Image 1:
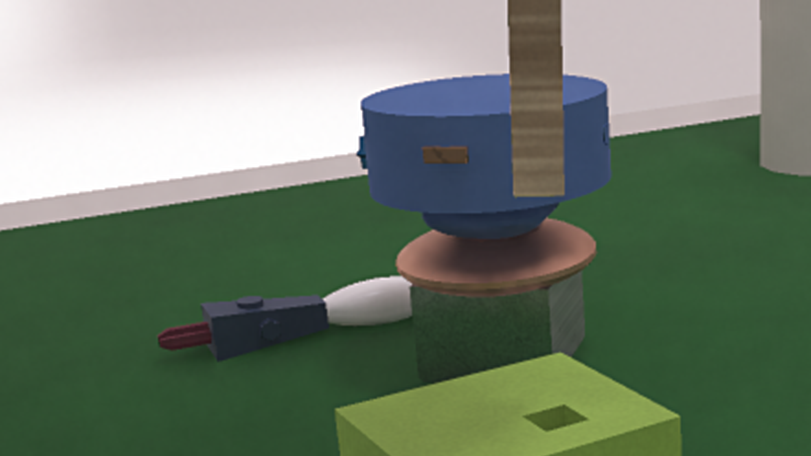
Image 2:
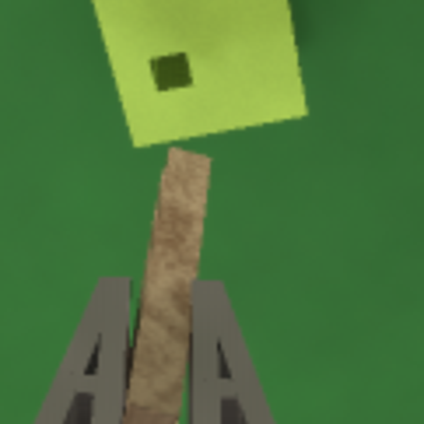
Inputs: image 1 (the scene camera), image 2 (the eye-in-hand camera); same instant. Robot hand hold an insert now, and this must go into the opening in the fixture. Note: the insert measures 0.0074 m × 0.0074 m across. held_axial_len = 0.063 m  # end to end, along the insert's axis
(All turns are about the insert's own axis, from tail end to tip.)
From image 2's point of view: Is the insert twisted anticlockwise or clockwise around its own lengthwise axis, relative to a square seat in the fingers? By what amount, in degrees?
clockwise, 13 degrees

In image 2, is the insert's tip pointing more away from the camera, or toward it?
away
